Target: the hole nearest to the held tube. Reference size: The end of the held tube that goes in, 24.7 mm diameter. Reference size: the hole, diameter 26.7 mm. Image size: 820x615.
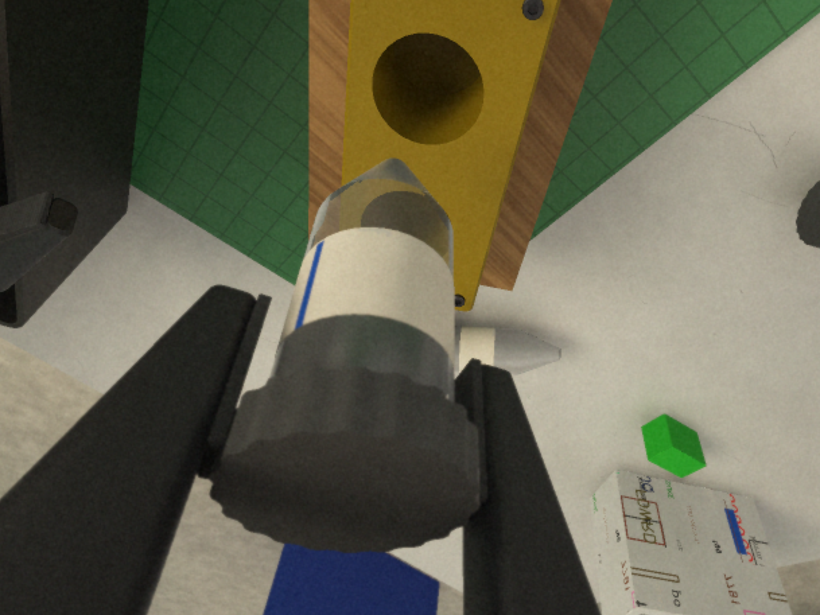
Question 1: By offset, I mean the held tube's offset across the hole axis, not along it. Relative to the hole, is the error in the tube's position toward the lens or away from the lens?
Away from the lens
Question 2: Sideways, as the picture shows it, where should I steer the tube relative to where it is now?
Further right
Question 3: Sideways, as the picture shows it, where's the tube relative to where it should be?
Too far left
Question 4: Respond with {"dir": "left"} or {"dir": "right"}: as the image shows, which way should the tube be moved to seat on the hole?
{"dir": "right"}
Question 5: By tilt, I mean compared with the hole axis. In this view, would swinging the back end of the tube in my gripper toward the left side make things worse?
No
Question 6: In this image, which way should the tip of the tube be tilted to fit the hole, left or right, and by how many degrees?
Right, 5 degrees
